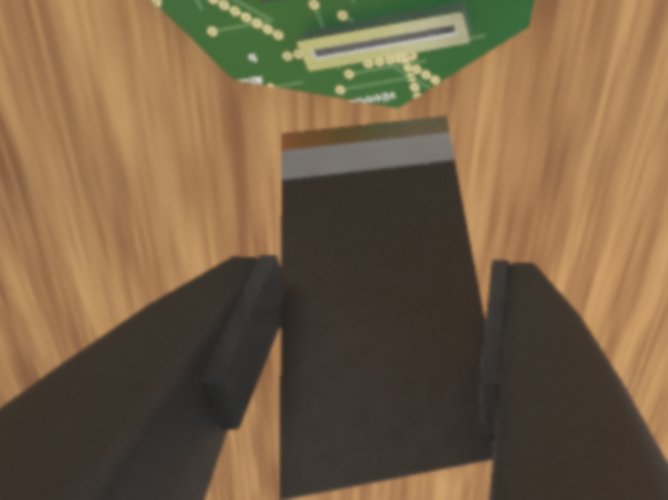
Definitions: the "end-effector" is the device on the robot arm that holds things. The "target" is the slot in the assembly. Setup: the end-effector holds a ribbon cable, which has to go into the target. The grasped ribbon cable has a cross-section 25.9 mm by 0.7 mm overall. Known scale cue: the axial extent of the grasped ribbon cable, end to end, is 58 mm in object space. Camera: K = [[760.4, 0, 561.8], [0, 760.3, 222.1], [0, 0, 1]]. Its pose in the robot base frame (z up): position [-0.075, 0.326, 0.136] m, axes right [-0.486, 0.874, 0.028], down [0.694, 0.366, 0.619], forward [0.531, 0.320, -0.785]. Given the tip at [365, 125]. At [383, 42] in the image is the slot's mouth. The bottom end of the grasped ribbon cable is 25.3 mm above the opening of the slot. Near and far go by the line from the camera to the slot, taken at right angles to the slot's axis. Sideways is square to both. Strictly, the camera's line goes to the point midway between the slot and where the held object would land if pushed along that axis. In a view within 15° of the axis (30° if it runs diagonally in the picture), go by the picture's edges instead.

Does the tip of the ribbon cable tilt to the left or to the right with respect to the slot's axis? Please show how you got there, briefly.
Tip at [365, 125]
50 mm back along its center line: [392, 410]
If it were straight, that would be at [285, 364]
The difference has a component of 120.1 px to the right
At about 8.93 px/mm, that's 120.1 / 8.93 = 13.4 mm
Its rear end leans asin(13.4 / 50) = 16° that way, so its tip points to the left
=> left
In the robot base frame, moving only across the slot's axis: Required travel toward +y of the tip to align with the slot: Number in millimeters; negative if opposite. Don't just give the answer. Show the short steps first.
Move to the right ≈ -1.7 mm, along [-0.07, 1.00, 0.00]
Move away from the viewer ≈ -2.0 mm, along [1.00, 0.07, 0.00]
y: -1.7 × 1.0 + -2.0 × 0.07 = -1.8 mm
=> -1.8
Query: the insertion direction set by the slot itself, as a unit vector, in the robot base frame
[0.00, 0.00, -1.00]
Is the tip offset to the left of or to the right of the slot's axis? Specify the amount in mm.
right, 1.7 mm
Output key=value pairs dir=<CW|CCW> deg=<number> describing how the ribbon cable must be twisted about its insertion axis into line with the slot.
dir=CCW deg=12
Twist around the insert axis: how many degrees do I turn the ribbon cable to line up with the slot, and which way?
12°, counterclockwise
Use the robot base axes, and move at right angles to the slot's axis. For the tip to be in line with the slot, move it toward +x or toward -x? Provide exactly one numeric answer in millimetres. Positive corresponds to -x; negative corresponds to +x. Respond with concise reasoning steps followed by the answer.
Move to the right ≈ -1.7 mm, along [-0.07, 1.00, 0.00]
Move away from the viewer ≈ -2.0 mm, along [1.00, 0.07, 0.00]
x: -1.7 × -0.07 + -2.0 × 1.0 = -1.9 mm
=> 1.9
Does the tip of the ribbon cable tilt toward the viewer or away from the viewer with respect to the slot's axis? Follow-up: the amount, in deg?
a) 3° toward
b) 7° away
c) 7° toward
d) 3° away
c
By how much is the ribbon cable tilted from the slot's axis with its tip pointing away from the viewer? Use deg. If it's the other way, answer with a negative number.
-7
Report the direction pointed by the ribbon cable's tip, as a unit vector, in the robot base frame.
[-0.10, -0.28, -0.96]
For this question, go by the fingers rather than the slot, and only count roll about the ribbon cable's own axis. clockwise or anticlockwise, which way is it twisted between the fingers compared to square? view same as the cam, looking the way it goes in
clockwise
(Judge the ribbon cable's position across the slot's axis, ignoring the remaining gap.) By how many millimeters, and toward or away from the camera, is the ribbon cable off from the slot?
2.0 mm away from the camera.
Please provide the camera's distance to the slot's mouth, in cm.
14.8 cm
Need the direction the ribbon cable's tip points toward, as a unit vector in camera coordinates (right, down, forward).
[-0.22, -0.76, 0.61]
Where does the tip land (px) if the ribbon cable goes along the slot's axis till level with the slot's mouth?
[389, 55]
